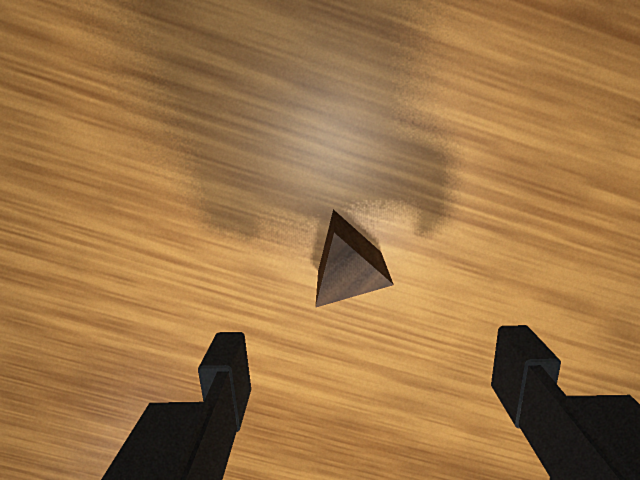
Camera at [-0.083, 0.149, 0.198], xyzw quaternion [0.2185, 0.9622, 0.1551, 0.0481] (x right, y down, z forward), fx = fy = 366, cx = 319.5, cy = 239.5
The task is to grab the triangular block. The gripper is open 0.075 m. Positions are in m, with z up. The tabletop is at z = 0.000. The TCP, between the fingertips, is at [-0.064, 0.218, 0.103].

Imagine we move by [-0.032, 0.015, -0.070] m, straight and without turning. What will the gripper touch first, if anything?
The triangular block

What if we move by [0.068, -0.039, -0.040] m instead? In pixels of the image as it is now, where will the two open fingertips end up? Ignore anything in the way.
[79, 286] and [258, 281]

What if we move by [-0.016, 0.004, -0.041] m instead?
[308, 292] and [493, 287]
